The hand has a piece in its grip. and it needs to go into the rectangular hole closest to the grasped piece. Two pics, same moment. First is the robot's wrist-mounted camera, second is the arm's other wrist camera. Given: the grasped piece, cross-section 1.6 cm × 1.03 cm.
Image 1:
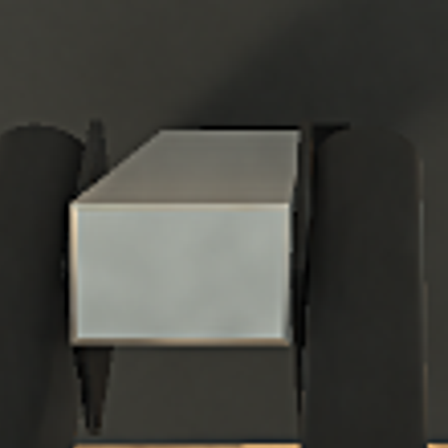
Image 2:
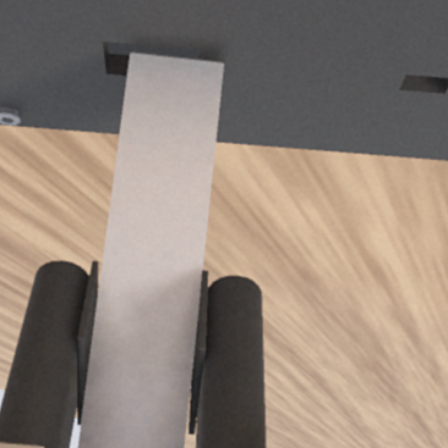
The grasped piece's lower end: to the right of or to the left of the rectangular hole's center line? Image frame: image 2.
right

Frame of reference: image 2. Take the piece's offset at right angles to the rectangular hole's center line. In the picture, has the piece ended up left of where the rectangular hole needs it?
No

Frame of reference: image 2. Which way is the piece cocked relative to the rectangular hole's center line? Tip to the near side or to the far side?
near side

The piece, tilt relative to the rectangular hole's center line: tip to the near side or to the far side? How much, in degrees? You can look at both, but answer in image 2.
5.6 deg to the near side

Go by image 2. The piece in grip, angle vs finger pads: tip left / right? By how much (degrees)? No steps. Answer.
1.4 deg right

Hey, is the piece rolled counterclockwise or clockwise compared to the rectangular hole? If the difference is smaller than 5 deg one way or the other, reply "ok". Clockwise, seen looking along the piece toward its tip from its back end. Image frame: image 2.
ok

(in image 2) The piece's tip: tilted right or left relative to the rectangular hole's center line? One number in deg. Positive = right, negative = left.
+1.2

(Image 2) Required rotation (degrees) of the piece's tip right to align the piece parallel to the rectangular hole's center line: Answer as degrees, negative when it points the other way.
-1.2
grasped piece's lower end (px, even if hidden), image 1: (235, 175)
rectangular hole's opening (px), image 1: (276, 173)
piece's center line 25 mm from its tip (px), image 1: (220, 203)
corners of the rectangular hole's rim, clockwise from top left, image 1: (201, 127), (350, 124), (352, 220), (204, 222)
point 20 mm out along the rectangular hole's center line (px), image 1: (264, 214)
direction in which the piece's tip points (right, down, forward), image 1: [0.02, -0.04, 1.00]
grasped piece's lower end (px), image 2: (176, 68)
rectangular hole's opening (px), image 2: (151, 62)
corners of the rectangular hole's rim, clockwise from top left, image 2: (102, 41), (199, 49), (197, 81), (106, 74)
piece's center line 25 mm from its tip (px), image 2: (160, 203)
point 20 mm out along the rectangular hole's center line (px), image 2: (140, 165)
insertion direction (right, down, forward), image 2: [0.07, -0.93, 0.35]
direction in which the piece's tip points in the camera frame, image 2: [0.10, -0.96, 0.26]
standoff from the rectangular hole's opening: 0.8 mm
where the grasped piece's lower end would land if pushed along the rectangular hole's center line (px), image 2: (177, 64)
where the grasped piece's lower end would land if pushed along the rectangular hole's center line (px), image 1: (236, 174)

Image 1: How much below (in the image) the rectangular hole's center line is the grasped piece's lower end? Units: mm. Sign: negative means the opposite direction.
+0.1
